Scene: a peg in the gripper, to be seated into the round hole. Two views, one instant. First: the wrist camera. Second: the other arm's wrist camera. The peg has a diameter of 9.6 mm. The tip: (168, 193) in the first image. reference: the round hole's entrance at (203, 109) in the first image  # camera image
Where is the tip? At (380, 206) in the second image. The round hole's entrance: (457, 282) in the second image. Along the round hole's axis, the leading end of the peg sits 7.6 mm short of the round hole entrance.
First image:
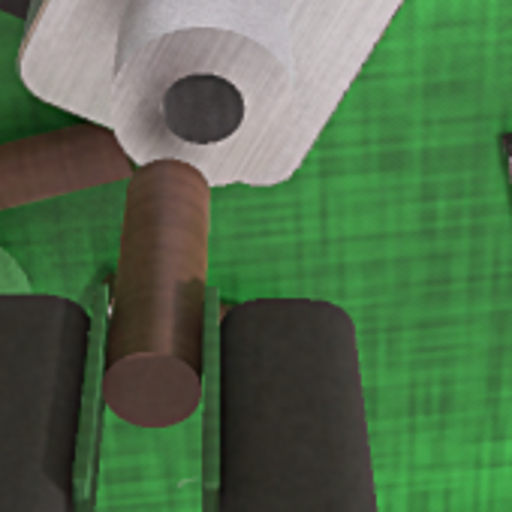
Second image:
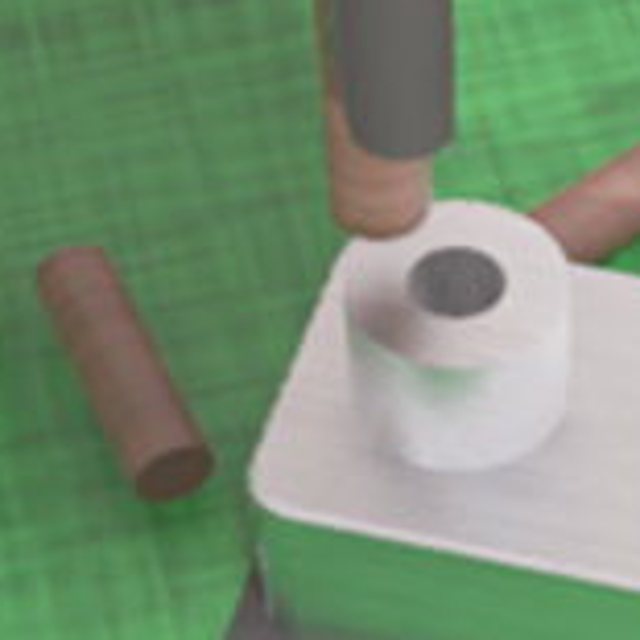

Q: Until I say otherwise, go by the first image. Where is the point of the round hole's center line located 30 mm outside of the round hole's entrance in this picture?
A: (200, 272)
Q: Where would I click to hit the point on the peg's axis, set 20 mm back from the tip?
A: (158, 308)
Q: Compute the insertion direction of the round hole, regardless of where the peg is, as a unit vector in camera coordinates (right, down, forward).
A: [0.02, -0.44, 0.90]
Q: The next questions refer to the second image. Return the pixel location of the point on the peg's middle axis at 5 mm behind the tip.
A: (378, 167)
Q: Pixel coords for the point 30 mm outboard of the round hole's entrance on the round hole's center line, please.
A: (453, 42)
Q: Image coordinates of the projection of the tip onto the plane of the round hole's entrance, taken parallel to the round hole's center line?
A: (383, 262)
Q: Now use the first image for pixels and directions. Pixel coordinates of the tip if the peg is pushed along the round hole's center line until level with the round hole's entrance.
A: (170, 155)
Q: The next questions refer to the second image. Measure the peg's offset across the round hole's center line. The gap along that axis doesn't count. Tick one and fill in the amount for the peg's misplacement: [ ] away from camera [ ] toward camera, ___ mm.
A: Away from camera, 2.8 mm
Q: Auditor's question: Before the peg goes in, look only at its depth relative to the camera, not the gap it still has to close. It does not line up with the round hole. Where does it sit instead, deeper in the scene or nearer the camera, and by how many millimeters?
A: Deeper in the scene, 2.8 mm
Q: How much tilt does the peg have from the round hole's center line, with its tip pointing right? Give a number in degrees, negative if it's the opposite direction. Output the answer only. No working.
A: 0
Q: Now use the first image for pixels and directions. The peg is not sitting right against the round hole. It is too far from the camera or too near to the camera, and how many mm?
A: Too far from the camera, by 6.7 mm.
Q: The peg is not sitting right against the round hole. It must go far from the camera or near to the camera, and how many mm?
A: Near to the camera, by 6.7 mm.
